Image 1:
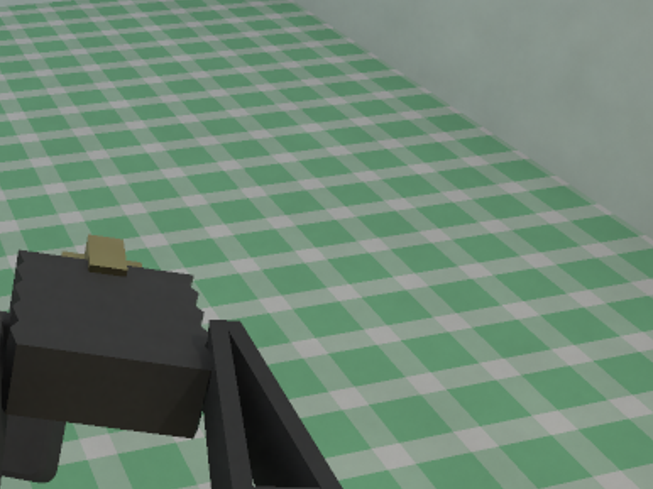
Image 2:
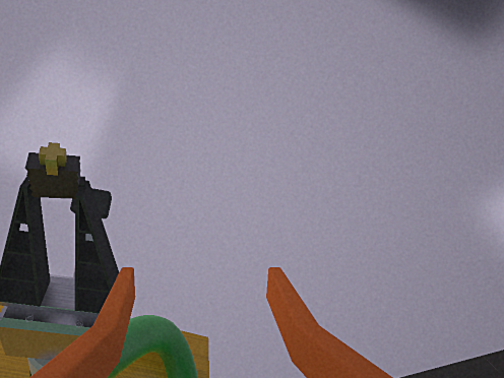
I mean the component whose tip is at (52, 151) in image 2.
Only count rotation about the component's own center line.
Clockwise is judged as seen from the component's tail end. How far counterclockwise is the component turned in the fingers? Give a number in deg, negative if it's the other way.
-10
